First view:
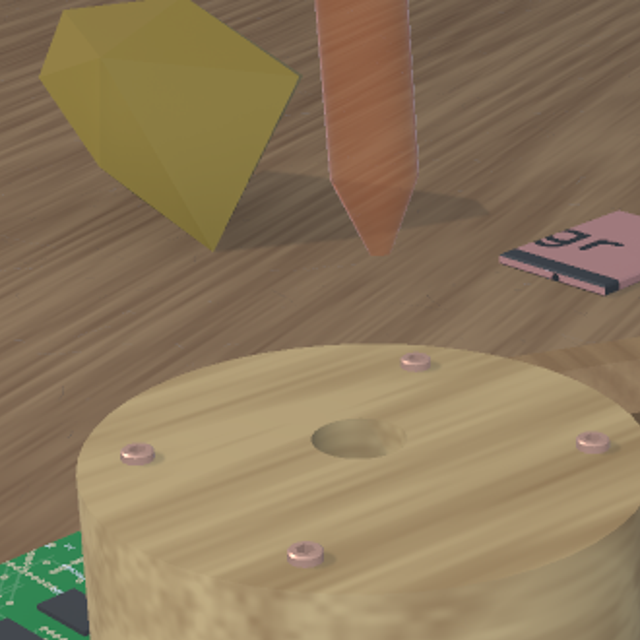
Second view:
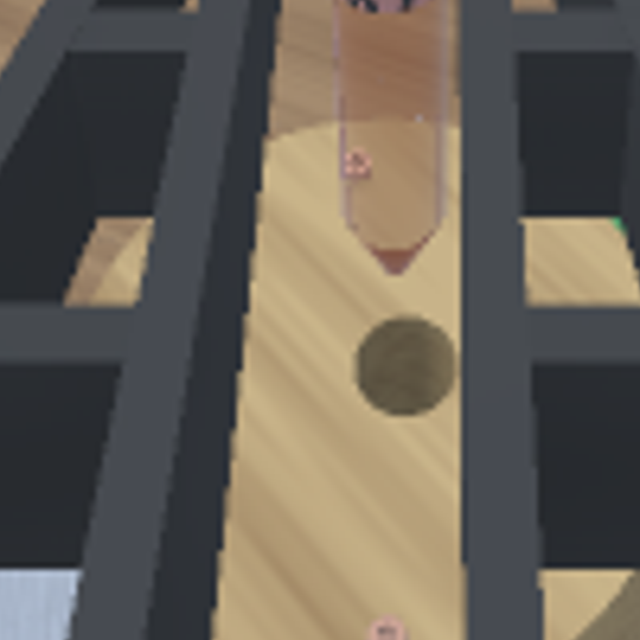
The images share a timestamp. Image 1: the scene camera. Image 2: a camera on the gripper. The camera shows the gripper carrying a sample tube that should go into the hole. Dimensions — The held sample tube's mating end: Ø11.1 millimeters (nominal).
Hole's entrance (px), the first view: (359, 438)
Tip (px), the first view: (380, 252)
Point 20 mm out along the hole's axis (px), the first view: (356, 295)
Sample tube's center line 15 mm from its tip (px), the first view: (371, 135)
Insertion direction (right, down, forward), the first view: [0.00, 0.90, 0.44]
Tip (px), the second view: (395, 264)
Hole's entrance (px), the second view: (405, 365)
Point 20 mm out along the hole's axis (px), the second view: (399, 269)
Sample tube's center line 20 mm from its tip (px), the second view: (392, 141)
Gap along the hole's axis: 0.0257 m
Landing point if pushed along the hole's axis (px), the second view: (404, 389)
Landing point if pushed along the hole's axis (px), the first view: (382, 439)
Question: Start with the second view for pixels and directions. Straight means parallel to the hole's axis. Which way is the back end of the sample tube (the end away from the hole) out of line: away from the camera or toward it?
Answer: Away from the camera
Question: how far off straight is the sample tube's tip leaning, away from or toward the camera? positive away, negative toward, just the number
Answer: -3°
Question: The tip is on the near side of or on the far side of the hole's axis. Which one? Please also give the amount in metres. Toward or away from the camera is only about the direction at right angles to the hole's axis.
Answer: 0.0030 m to the near side
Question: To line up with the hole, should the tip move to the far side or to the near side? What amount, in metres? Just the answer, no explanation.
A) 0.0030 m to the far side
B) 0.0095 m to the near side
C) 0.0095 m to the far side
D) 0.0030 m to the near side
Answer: A
